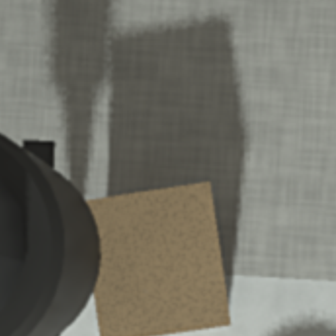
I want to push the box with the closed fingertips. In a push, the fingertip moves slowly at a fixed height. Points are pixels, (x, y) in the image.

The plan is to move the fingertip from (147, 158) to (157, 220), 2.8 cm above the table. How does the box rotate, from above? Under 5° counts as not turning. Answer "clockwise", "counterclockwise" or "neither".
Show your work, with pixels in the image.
In the image, it goes mostly down.
The center of mass is at (161, 264).
The push's line passes through the center of mass.
Pushing down, through the center of mass, slides it with almost no turn.
Answer: neither
